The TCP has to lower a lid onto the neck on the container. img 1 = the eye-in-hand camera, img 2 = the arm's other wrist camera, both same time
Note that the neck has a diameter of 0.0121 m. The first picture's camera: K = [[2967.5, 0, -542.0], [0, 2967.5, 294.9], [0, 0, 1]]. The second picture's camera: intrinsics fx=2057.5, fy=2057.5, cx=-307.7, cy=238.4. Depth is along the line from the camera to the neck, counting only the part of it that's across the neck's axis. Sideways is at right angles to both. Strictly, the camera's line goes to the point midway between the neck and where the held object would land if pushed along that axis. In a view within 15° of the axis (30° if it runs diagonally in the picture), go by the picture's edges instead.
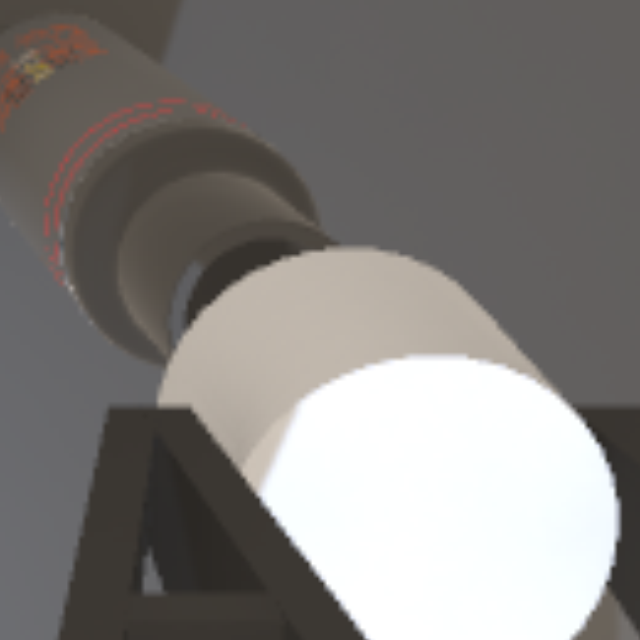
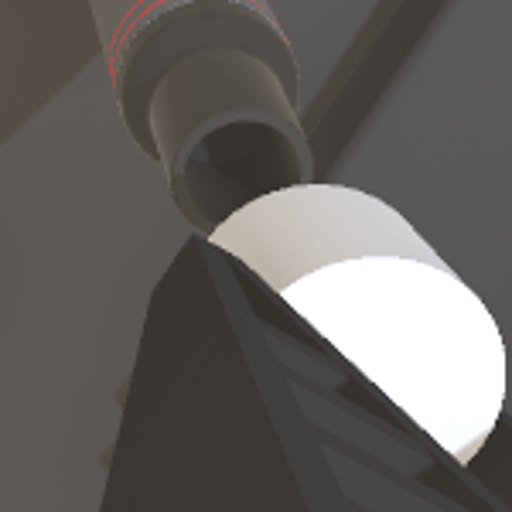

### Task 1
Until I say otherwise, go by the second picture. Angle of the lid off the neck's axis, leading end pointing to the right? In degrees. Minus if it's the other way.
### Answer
-5
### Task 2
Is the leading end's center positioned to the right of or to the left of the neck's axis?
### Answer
Right
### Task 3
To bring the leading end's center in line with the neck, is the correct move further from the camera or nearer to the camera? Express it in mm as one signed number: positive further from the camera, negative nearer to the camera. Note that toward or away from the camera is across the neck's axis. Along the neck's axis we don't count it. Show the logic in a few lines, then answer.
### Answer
The second picture: leading end at (306, 300), neck at (242, 175)
The first picture: leading end at (332, 414), neck at (267, 319)
Let g be the gap along the axis, d the offset away from the second picture's camera, and s the offset to the right in the second picture
s ≈ 1.0 mm
In the second picture it looks 10.5 mm out along the axis: 0.4 g + 0.91 d - 0.01 s = 10.5
In the first picture it looks 5.8 mm out along the axis: 0.32 g - 0.94 d + 0.14 s = 5.8
Solving: g = 22.5 mm, d = 1.6 mm
Answer: -1.6
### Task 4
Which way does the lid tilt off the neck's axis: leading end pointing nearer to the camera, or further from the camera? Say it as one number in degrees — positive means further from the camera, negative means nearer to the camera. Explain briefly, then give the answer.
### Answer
If it were straight, the lid would be seen about 28° from end-on
It's seen about 25° from end-on
Its tail end leans 28 - 25 = 3° nearer to the camera, so its leading end points further from the camera
Answer: 3
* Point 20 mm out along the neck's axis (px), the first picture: (355, 403)
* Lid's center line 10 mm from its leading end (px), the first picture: (381, 486)
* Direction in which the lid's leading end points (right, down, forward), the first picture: [0.04, -0.32, 0.95]
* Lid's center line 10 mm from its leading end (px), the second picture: (341, 349)
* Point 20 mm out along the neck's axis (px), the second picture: (281, 274)
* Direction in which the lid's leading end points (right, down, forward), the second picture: [0.04, -0.32, 0.95]
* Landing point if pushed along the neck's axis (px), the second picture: (259, 186)
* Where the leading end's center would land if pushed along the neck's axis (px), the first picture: (236, 317)
